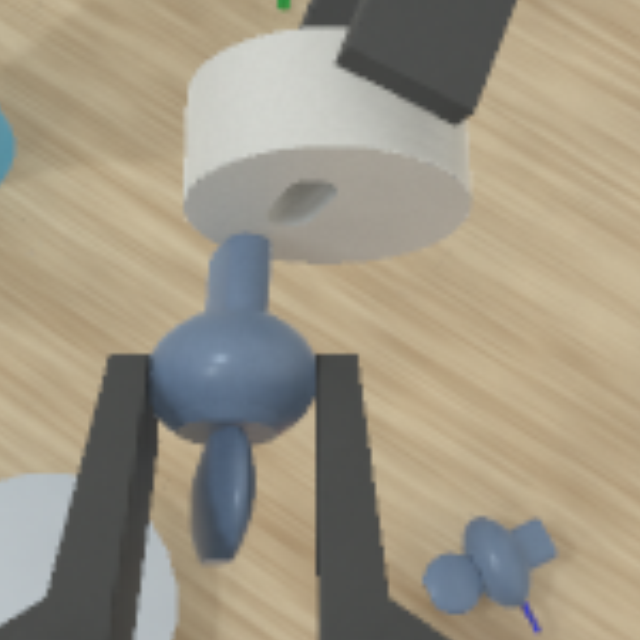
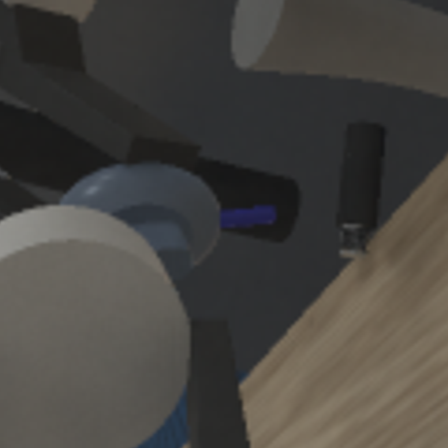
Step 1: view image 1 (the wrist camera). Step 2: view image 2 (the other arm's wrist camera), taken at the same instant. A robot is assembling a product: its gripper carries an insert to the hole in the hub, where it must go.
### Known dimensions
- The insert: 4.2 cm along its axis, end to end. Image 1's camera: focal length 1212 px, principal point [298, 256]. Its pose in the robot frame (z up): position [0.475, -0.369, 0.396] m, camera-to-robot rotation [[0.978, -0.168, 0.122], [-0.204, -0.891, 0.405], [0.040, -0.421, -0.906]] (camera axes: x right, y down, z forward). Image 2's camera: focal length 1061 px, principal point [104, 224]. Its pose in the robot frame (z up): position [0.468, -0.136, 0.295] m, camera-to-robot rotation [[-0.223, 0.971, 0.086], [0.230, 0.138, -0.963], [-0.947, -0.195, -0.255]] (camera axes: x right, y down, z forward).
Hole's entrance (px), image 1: [300, 204]
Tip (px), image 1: [240, 250]
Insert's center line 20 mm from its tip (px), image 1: [229, 389]
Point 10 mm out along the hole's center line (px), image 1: [300, 277]
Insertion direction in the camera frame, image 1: [0.00, -0.93, 0.37]
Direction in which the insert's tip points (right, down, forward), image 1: [0.05, -0.93, 0.36]
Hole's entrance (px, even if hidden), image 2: [50, 292]
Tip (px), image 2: [151, 266]
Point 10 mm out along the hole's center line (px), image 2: [45, 270]
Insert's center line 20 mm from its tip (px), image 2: [136, 221]
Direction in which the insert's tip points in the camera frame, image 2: [0.10, 0.37, -0.93]
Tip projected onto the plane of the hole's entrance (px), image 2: [152, 267]
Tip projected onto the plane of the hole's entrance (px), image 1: [240, 247]

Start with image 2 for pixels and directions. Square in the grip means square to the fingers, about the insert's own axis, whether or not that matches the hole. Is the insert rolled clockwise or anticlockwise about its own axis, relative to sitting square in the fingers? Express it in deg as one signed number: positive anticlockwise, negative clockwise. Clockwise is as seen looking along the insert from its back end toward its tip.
-21.8

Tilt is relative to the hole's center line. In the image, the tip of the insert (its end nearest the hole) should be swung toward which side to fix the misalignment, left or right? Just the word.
right

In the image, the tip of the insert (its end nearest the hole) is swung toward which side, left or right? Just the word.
left

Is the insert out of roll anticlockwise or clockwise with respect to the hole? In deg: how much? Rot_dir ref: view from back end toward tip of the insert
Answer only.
1.2 degrees clockwise

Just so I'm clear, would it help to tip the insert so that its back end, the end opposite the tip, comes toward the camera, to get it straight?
No

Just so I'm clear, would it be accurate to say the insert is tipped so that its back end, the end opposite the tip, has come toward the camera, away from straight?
Yes

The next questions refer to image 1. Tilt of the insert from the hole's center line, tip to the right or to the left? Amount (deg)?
3.0 degrees right

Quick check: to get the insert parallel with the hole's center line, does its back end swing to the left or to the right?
Right

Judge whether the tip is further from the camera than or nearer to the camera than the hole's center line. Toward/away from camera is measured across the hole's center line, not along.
Further

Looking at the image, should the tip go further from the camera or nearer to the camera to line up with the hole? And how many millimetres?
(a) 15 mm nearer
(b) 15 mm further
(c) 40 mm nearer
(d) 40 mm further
a

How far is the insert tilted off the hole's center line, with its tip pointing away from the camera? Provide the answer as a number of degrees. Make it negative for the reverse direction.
-1.1
